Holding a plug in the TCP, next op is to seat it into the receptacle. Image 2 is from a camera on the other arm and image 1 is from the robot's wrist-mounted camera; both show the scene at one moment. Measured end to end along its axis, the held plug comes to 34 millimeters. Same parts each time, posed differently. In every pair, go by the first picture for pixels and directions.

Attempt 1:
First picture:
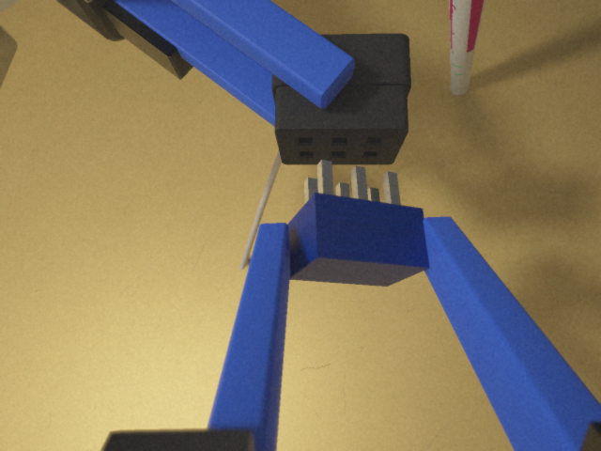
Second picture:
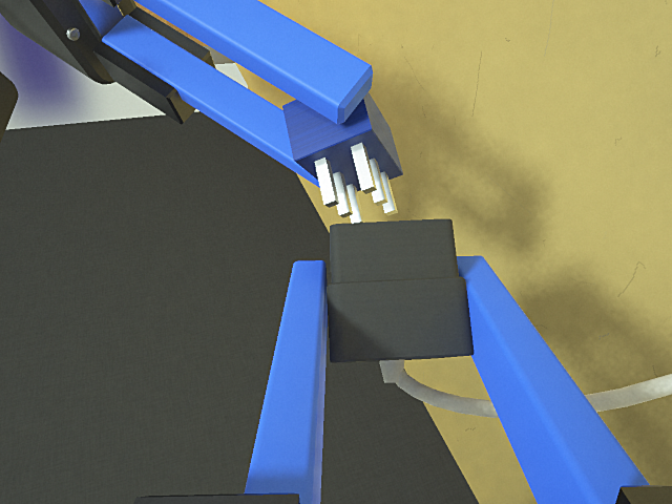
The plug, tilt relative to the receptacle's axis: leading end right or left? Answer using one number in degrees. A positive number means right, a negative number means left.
-3
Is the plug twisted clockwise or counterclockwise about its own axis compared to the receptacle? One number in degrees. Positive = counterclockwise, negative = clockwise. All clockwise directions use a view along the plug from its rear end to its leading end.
-23
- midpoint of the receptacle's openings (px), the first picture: (339, 148)
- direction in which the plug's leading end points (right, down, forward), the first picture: [-0.02, -0.93, 0.38]

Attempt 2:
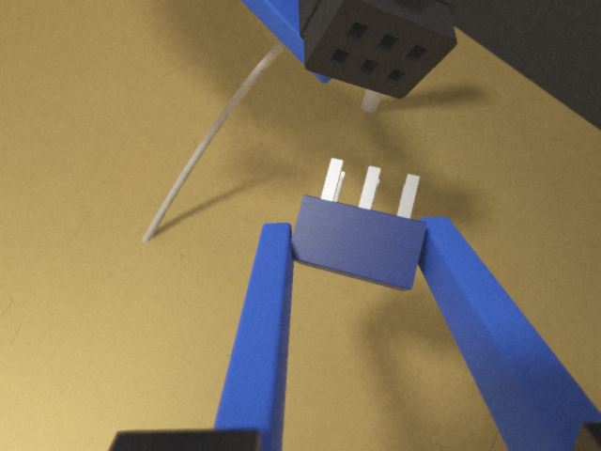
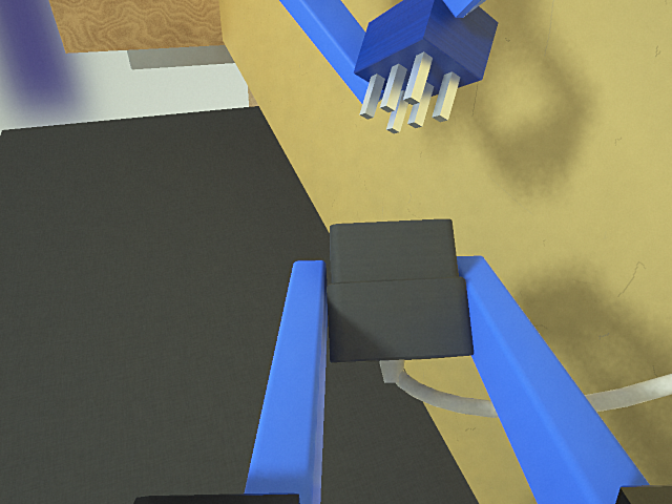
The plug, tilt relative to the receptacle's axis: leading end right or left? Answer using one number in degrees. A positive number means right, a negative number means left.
19
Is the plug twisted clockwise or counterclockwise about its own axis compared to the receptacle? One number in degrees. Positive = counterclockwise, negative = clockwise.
32
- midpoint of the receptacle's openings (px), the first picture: (378, 55)
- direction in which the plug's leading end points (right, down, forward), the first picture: [0.26, -0.96, 0.13]

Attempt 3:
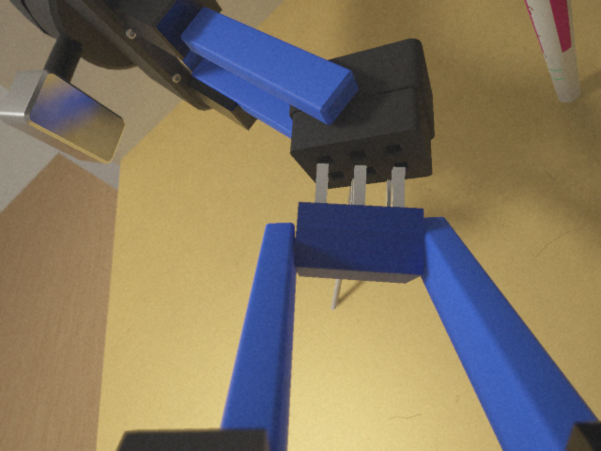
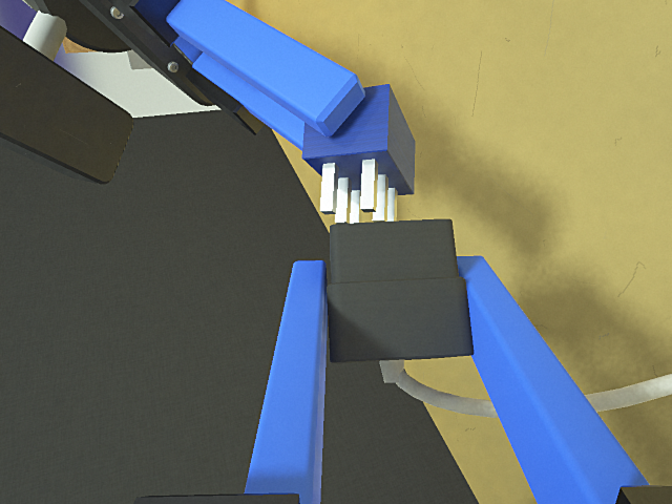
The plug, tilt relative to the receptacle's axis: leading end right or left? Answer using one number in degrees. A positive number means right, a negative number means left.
1
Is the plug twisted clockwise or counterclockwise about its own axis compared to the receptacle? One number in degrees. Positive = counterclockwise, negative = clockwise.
-21
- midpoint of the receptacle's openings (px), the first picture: (362, 164)
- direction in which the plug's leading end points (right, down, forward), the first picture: [0.07, -0.97, 0.23]

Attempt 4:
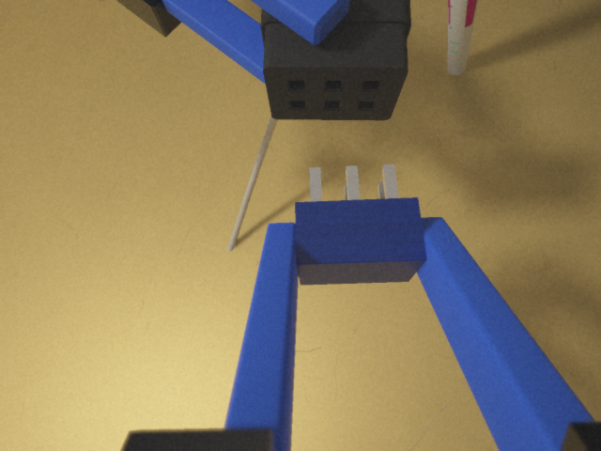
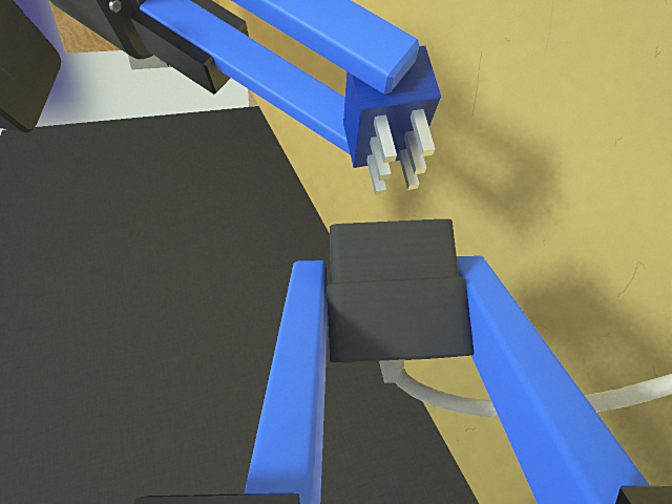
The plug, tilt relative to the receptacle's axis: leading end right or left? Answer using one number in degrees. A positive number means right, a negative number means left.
-3
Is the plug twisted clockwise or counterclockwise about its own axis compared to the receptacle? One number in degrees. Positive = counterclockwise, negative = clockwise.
1
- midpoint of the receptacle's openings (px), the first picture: (332, 96)
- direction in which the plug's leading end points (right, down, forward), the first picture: [-0.02, -0.93, 0.38]

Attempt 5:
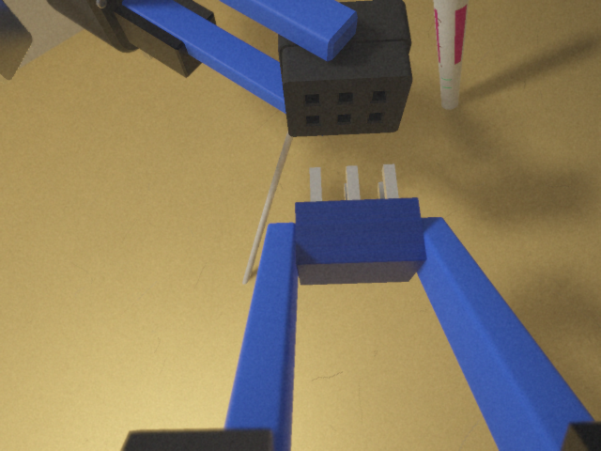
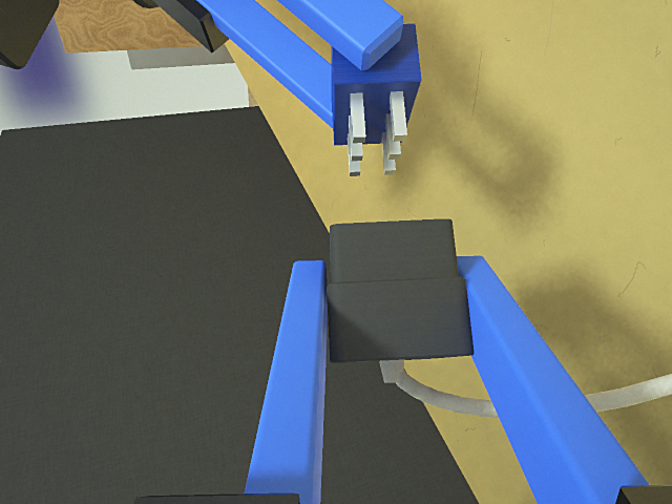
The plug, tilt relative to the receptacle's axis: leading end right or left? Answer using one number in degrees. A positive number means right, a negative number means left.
0
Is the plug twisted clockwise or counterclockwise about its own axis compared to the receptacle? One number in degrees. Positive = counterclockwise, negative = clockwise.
0
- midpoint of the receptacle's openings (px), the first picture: (345, 109)
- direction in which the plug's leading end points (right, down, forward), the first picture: [-0.02, -0.93, 0.38]
